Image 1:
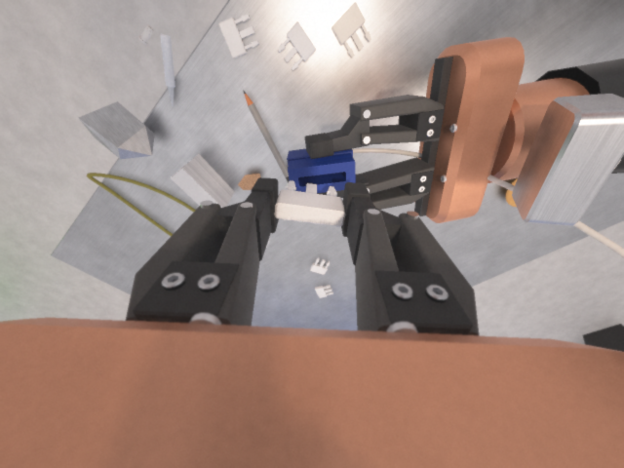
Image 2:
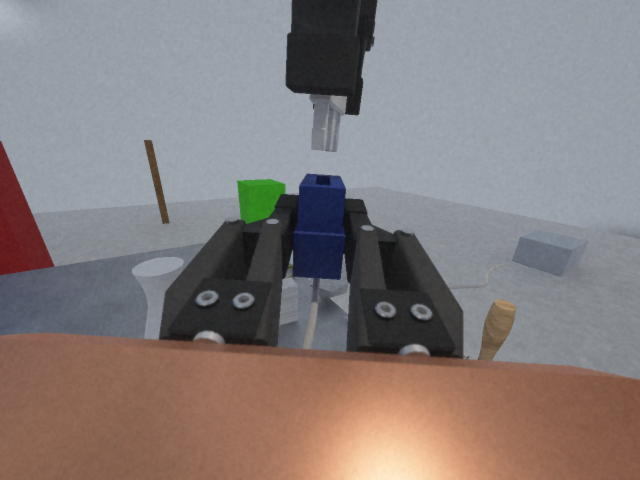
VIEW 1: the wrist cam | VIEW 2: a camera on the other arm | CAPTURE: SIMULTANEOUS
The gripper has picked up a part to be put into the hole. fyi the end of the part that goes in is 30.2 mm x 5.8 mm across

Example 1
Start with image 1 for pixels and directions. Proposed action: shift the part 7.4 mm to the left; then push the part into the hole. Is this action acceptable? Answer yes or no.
No. That move goes the wrong way. Twist the part 15 degrees anticlockwise, as seen from its tail end. Move the part 7.4 mm to the right. Then guide it straight in.

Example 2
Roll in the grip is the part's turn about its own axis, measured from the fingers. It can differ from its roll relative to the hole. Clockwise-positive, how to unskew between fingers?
-5°

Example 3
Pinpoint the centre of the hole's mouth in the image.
(322, 179)

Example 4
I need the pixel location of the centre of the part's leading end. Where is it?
(311, 188)

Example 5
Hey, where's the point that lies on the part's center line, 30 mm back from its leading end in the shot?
(310, 210)

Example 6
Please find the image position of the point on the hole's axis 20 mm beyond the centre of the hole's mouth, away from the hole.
(324, 191)

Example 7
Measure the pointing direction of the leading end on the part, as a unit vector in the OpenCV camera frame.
[0.01, -0.55, 0.83]

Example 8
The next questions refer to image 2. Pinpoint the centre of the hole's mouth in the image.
(323, 179)

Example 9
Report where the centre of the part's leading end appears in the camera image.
(325, 151)

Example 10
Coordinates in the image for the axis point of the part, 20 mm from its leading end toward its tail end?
(329, 103)

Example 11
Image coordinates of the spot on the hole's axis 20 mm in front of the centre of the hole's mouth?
(326, 133)

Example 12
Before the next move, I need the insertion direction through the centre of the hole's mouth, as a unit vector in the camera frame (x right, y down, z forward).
[-0.06, 0.92, 0.39]

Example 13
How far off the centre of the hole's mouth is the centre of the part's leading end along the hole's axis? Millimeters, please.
12.4 mm

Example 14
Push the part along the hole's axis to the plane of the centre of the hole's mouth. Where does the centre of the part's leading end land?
(323, 177)

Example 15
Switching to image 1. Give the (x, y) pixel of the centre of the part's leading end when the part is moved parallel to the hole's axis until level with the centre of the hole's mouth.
(311, 180)

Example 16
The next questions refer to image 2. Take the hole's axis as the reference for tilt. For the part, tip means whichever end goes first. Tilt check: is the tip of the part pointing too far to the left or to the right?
left

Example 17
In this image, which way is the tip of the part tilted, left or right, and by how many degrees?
Left, 2 degrees
